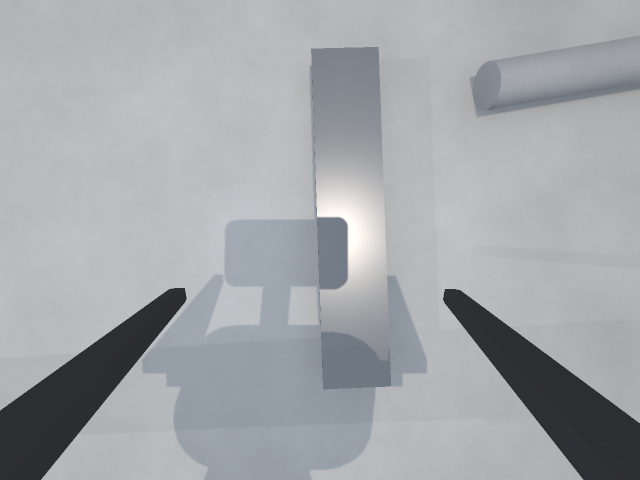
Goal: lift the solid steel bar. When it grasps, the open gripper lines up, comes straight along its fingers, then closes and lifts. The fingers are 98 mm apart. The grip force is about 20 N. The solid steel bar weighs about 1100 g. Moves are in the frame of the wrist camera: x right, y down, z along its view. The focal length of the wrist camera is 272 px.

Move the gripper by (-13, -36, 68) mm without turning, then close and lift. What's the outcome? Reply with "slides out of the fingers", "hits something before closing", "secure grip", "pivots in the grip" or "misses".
hits something before closing

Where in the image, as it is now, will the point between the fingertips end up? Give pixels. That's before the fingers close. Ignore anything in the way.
(295, 215)

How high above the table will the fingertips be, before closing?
4 mm

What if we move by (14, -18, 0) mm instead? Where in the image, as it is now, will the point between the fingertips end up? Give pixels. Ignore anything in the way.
(353, 246)

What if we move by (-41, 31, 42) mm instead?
(239, 335)
